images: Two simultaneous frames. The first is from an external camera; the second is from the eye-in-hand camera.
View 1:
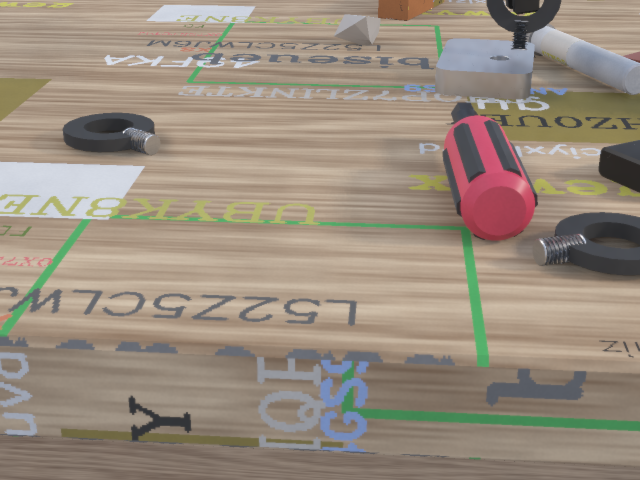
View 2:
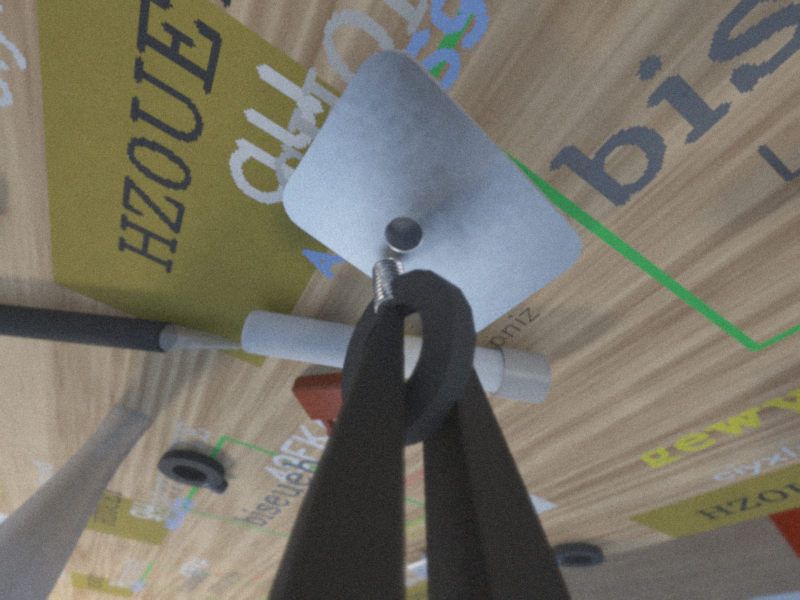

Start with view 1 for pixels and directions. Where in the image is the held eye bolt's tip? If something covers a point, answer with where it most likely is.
(518, 50)

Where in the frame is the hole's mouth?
(499, 57)

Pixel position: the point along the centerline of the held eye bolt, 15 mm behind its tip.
(522, 16)

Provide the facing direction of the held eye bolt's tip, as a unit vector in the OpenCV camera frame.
[-0.06, 0.98, 0.19]

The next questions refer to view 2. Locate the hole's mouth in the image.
(403, 235)

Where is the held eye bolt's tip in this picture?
(387, 269)

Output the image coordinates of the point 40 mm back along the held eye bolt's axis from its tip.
(409, 433)

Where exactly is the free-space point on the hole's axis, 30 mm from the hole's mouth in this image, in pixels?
(393, 318)

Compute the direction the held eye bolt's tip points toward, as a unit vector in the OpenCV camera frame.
[-0.11, -0.73, 0.68]

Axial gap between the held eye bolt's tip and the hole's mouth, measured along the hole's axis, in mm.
4 mm

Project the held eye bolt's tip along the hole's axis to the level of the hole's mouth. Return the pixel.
(389, 261)

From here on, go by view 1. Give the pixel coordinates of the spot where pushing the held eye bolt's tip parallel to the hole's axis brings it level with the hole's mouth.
(518, 57)

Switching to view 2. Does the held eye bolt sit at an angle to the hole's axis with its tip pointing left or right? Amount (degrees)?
left, 11°

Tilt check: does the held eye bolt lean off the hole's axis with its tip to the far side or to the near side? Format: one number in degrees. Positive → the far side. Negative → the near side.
-7

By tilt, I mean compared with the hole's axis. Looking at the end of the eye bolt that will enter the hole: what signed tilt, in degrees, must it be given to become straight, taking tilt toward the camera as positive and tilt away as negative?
-7°

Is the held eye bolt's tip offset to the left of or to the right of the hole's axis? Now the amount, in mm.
left, 3 mm

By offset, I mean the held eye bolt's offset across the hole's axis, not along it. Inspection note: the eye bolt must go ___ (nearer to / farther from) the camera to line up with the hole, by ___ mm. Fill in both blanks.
Nearer to, 8 mm

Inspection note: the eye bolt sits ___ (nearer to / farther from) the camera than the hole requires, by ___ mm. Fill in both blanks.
Farther from, 8 mm
